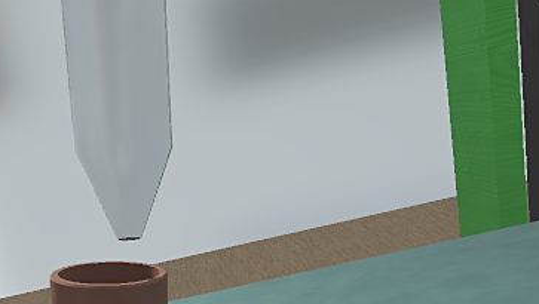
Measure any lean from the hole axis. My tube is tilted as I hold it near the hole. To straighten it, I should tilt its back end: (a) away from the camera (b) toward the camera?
b

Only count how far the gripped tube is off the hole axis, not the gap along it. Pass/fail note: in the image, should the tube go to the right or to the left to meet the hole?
To the left

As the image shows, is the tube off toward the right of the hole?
Yes

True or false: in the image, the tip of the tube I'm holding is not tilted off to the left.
True

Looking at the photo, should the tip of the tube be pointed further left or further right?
It should be pointed further left.
